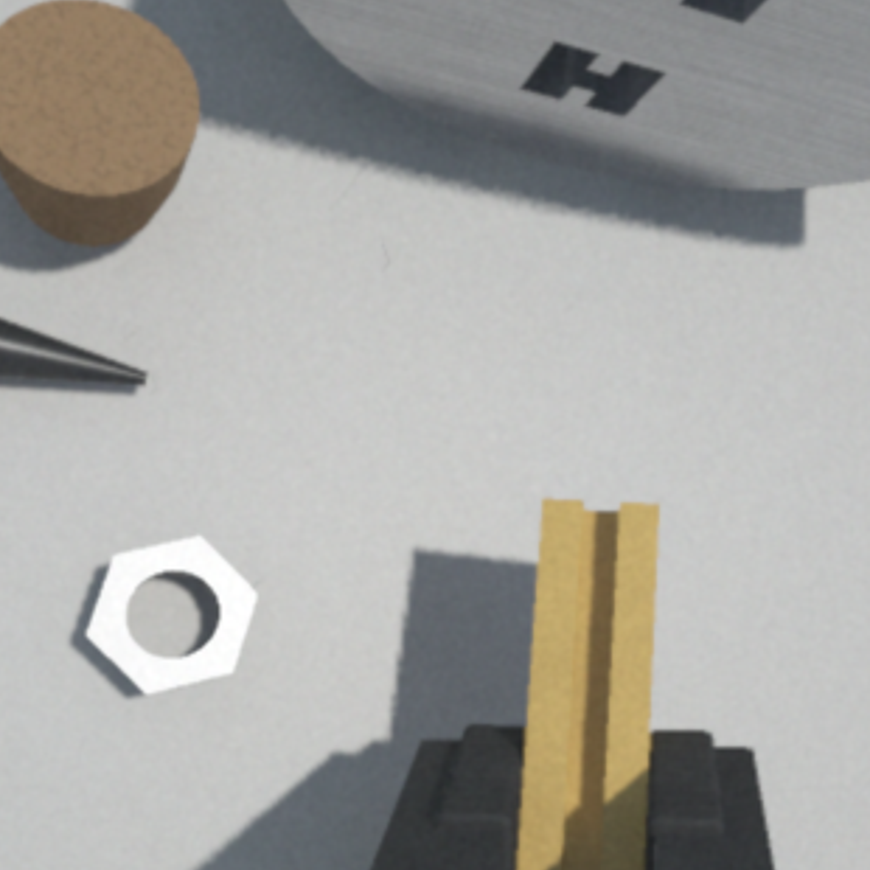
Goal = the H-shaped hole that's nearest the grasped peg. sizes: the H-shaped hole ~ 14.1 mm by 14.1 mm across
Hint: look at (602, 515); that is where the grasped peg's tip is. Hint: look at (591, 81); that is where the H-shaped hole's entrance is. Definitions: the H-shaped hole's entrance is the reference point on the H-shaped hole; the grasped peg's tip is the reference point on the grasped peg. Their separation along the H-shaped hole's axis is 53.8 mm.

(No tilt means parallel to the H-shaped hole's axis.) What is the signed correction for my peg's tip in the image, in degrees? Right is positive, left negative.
2°
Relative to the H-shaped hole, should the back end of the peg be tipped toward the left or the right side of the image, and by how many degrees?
Toward the left side, 2 degrees
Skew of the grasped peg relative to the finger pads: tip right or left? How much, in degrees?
1° right
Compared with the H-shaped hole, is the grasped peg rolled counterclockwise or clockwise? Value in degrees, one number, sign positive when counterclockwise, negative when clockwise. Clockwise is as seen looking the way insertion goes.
21
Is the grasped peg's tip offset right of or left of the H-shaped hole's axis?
right
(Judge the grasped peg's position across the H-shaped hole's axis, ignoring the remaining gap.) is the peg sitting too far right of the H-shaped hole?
yes
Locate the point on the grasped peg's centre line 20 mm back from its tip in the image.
(592, 689)
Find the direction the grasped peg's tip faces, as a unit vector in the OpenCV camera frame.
[0.03, -0.96, 0.27]
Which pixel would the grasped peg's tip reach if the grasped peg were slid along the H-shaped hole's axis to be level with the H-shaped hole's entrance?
(640, 84)
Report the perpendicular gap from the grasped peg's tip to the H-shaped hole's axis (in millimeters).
6
